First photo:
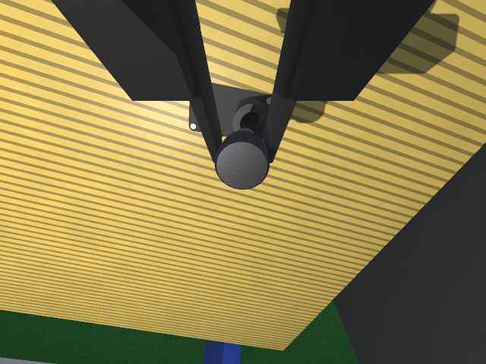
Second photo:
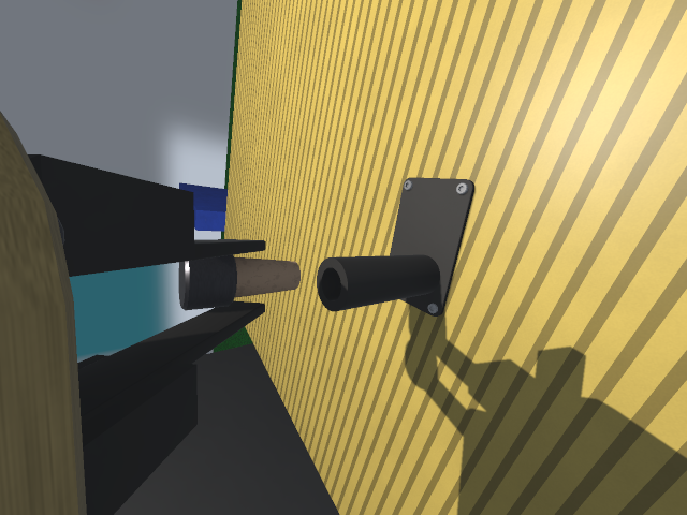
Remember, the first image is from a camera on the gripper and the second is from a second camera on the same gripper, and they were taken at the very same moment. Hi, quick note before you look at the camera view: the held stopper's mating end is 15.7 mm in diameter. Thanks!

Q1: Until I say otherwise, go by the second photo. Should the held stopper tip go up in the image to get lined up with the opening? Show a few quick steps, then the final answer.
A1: Leading end at [293, 275], opening at [330, 284]
Gap along the axis ≈ 17.4 mm
Pushed straight in, it lands at [325, 273]
Its miss has a component of 11.9 px up in the image
Scale that way ≈ 2.03 px/mm
Offset = 11.9 / 2.03 = 5.9 mm
Answer: No

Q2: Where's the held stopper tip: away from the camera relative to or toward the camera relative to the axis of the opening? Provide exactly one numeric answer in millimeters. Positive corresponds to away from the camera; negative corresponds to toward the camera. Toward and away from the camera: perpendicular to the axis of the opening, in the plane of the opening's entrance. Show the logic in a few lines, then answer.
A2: Leading end at [293, 275], opening at [330, 284]
Gap along the axis ≈ 17.4 mm
Pushed straight in, it lands at [325, 273]
Its miss has a component of 4.6 px away from the camera
Scale that way ≈ 1.14 px/mm
Offset = 4.6 / 1.14 = 4.0 mm
Answer: +4.0

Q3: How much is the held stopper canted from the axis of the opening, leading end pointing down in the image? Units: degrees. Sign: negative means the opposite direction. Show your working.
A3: Leading end at [293, 275]
30 mm back along its center line: [223, 277]
If it were straight, that would be at [223, 280]
The difference has a component of 2.6 px up in the image
At about 2.59 px/mm, that's 2.6 / 2.59 = 1.0 mm
Its tail end leans asin(1.0 / 30) = 2° that way, so its leading end points down in the image
Answer: +2

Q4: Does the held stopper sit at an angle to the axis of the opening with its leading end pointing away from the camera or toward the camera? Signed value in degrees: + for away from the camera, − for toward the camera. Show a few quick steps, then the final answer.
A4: Leading end at [293, 275]
30 mm back along its center line: [223, 277]
If it were straight, that would be at [223, 280]
The difference has a component of 0.2 px toward the camera
At about 0.63 px/mm, that's 0.2 / 0.63 = 0.3 mm
Its tail end leans asin(0.3 / 30) = 1° that way, so its leading end points away from the camera
Answer: +1
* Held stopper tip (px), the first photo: [245, 138]
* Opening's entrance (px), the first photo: [252, 124]
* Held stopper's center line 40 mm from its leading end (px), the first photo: [242, 163]
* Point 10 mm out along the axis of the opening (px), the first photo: [252, 127]
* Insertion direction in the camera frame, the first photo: [0.00, -0.47, 0.88]
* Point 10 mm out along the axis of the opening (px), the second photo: [313, 286]
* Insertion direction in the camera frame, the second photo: [0.79, -0.02, 0.62]
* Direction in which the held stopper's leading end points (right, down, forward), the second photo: [0.78, 0.01, 0.62]
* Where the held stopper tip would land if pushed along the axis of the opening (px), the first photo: [244, 132]

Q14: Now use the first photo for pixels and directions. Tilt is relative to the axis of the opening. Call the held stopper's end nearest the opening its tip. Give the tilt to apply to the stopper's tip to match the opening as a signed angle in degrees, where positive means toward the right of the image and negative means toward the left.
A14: -2°

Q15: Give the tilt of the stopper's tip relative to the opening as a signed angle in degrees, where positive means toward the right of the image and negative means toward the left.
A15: +2°
